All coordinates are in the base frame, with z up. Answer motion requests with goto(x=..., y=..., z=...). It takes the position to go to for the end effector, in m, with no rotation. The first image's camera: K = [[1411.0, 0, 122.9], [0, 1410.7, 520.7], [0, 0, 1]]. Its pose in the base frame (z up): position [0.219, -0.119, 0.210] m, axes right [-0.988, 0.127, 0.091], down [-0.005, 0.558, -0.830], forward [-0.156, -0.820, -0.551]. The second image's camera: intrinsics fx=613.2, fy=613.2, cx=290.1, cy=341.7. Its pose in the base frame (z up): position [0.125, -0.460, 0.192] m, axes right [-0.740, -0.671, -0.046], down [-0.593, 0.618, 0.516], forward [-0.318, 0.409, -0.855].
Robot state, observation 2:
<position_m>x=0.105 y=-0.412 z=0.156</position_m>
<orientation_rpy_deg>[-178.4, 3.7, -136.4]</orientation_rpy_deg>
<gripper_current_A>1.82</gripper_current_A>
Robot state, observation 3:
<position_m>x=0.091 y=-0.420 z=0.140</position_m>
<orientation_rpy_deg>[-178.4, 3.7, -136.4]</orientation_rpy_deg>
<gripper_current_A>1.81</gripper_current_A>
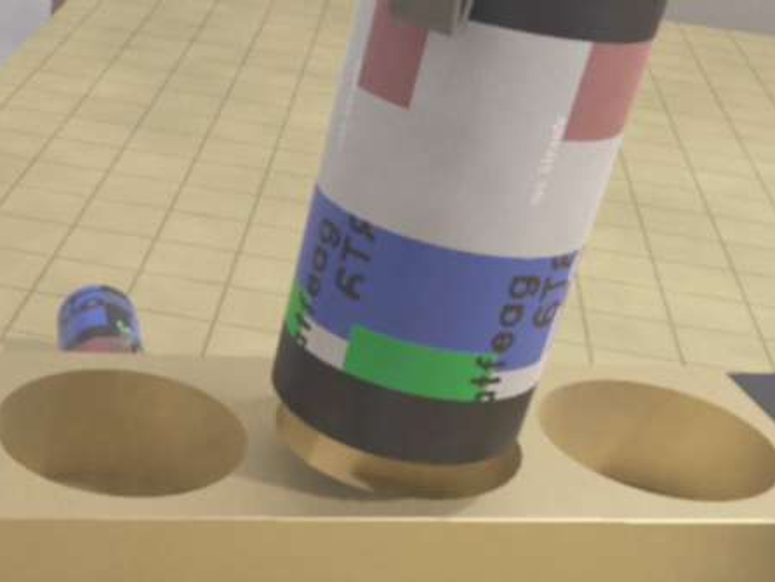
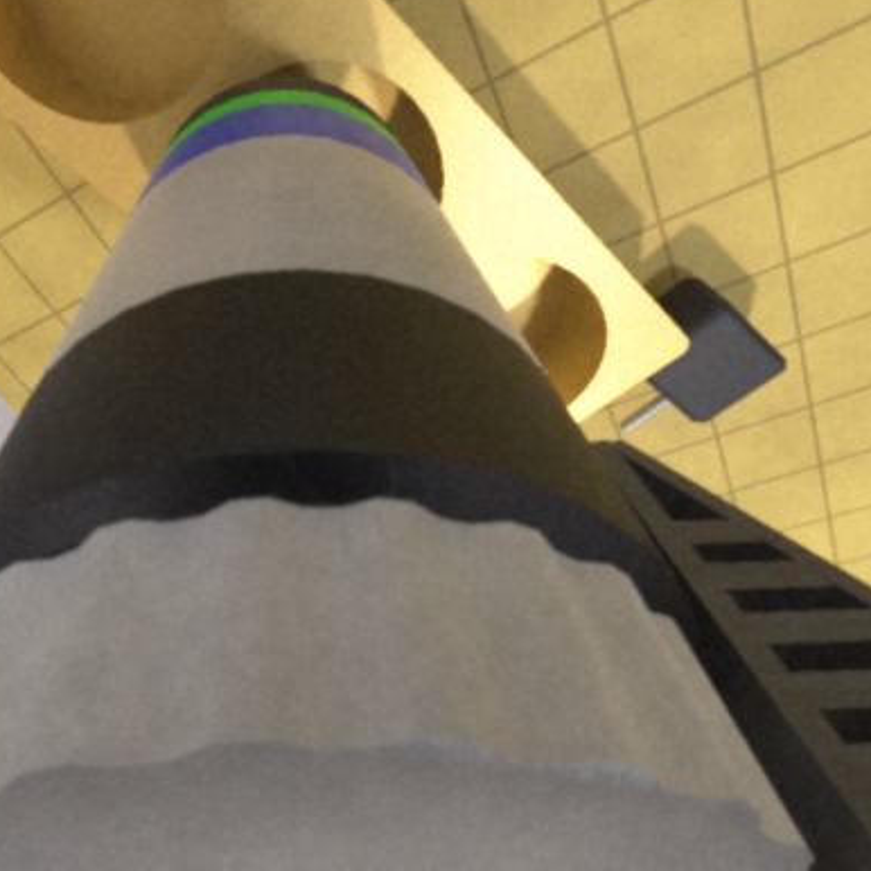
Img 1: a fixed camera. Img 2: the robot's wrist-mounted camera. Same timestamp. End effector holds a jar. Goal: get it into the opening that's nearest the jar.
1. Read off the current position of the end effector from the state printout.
x=0.091 y=-0.420 z=0.140
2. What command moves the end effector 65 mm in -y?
goto(x=0.091, y=-0.485, z=0.140)
